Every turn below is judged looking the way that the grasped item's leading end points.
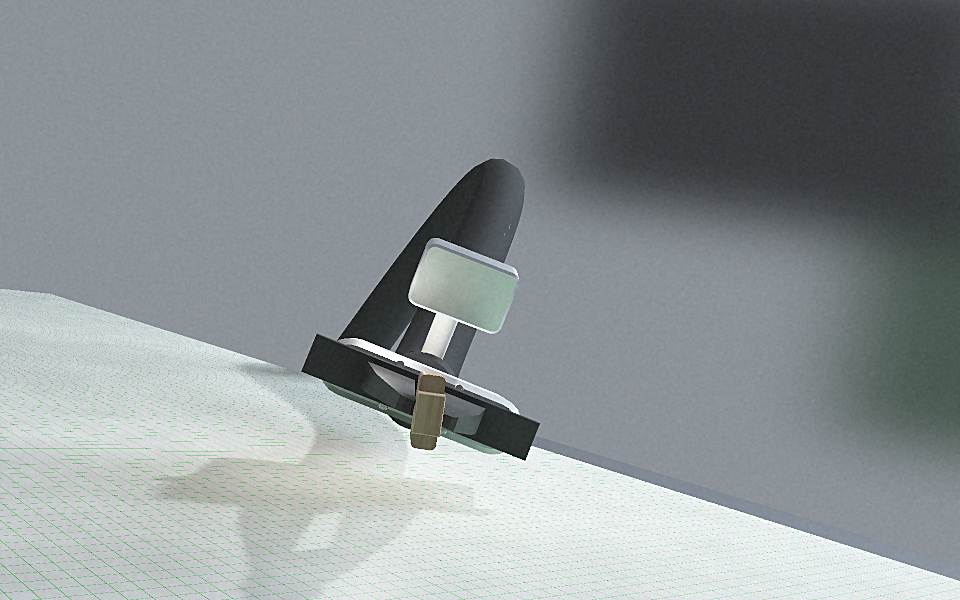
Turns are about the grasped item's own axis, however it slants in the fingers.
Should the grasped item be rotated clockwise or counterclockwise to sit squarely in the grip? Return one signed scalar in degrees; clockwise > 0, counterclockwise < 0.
-13
